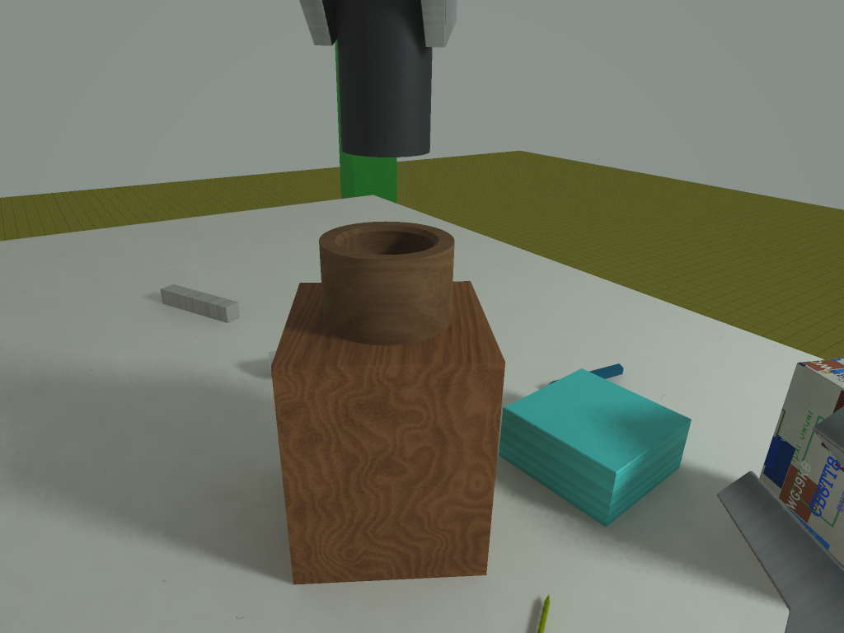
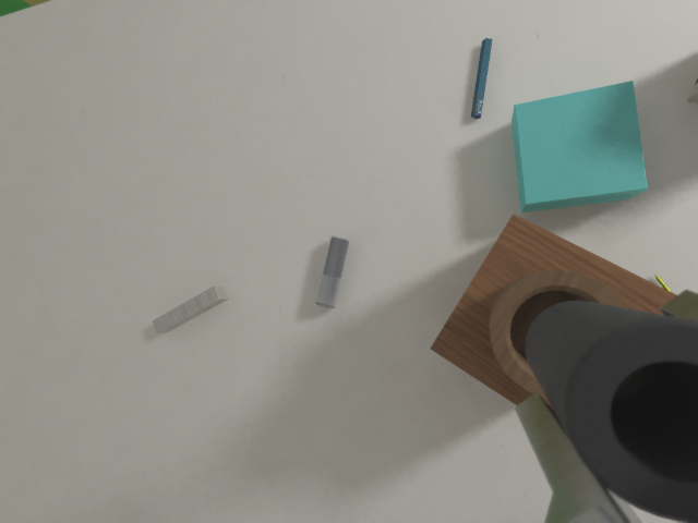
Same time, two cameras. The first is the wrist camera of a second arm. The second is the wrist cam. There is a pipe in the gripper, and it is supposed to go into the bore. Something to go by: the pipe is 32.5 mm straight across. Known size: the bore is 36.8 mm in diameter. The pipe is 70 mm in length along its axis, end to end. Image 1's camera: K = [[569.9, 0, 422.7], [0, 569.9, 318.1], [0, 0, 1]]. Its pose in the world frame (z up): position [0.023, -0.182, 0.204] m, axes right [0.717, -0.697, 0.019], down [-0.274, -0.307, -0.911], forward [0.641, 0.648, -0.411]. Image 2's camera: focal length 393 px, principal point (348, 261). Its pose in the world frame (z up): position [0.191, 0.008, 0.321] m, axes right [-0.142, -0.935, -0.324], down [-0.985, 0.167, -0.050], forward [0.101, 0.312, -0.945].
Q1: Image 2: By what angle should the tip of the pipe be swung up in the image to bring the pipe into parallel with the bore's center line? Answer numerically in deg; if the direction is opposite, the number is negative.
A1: 0

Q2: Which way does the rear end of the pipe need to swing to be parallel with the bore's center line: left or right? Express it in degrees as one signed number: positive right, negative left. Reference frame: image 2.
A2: 0

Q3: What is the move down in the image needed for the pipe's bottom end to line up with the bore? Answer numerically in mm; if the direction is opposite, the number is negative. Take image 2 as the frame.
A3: -1

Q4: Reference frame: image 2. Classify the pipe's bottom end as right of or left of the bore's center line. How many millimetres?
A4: 0 mm
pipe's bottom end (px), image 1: (386, 150)
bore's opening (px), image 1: (387, 238)
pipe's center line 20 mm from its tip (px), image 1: (385, 92)
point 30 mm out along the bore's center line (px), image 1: (386, 160)
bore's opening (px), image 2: (558, 335)
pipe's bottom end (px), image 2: (579, 350)
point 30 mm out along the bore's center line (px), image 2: (574, 346)
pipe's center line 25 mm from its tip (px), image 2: (600, 365)
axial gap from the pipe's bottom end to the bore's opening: 34 mm
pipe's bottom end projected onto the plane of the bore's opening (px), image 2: (560, 336)
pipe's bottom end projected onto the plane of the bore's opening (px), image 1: (386, 239)
